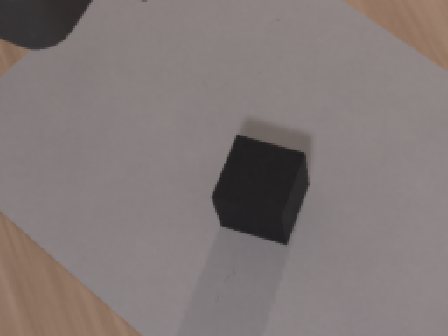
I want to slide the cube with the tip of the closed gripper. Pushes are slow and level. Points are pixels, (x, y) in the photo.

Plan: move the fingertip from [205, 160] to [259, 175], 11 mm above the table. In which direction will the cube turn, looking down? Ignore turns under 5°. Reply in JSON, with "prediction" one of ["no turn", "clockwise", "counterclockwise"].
{"prediction": "clockwise"}
